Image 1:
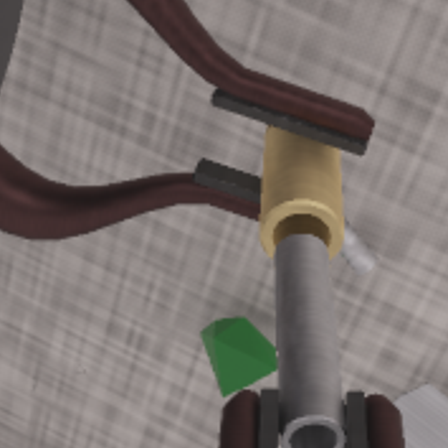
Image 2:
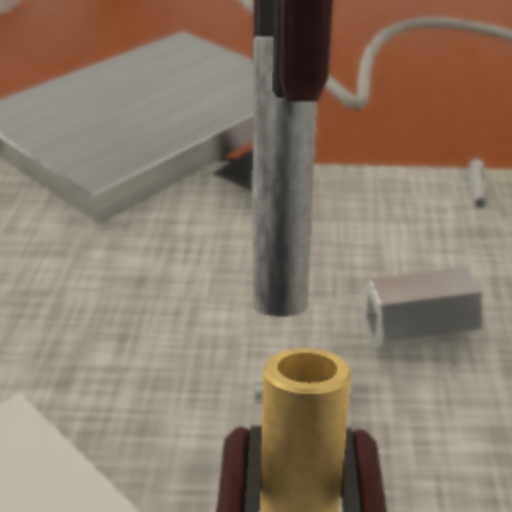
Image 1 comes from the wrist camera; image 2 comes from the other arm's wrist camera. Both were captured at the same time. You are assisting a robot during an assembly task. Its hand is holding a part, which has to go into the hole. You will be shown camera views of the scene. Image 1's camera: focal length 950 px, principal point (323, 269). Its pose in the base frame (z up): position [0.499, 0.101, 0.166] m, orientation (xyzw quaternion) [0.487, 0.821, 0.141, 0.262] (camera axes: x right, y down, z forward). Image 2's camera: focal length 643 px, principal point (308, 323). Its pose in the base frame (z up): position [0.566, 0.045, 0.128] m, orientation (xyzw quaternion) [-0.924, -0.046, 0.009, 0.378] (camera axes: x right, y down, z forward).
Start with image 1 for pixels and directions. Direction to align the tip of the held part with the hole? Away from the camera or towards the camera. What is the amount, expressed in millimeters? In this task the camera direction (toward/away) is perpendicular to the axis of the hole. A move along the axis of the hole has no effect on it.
3.6 mm away

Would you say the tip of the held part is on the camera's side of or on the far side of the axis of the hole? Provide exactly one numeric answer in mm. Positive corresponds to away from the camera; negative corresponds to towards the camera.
-3.6

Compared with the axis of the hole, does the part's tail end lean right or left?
right
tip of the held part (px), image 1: (301, 255)
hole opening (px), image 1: (301, 237)
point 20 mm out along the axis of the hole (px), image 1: (301, 352)
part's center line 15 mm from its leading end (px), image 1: (307, 349)
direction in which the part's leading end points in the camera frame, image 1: [-0.06, -0.62, 0.78]
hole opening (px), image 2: (307, 367)
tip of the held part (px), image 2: (280, 305)
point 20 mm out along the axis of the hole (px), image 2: (316, 199)
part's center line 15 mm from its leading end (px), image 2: (283, 166)
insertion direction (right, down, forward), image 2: [-0.05, 0.90, 0.44]
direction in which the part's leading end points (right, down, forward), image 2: [-0.04, 0.92, 0.40]
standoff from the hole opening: 8.3 mm
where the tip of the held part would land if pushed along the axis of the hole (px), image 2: (278, 371)
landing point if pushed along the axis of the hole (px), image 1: (301, 212)
